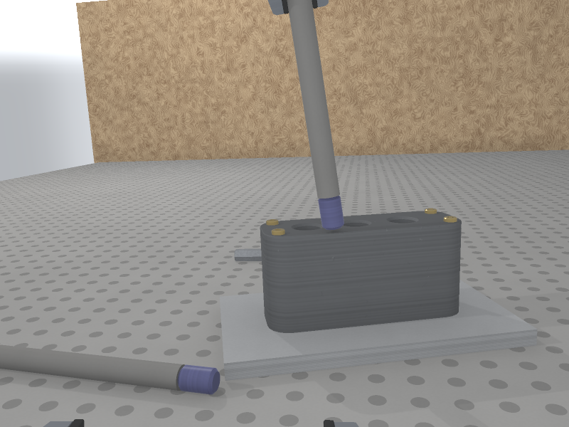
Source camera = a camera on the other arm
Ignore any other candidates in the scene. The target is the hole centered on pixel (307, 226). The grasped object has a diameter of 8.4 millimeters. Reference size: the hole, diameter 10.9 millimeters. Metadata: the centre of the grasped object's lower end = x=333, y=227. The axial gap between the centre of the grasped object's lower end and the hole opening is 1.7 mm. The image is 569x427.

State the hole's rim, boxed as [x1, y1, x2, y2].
[293, 223, 320, 229]
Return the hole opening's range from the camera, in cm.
19.7 cm
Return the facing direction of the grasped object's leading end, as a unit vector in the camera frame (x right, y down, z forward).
[0.17, 0.96, 0.21]
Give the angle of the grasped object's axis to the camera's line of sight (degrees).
75
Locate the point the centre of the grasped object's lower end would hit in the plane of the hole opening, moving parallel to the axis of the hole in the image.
x=333, y=231
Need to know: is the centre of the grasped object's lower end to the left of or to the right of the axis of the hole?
Right
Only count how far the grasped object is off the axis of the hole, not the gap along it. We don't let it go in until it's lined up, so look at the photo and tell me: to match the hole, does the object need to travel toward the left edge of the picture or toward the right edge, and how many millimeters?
Toward the left edge, 10.1 mm
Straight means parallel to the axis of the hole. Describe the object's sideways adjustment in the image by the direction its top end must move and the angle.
Right, 7°
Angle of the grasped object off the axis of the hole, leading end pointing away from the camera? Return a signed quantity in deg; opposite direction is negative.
+2
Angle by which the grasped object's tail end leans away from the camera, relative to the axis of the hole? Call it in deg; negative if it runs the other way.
-2
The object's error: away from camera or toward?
Toward the camera.
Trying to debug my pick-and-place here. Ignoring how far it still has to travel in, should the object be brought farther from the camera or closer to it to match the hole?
Farther
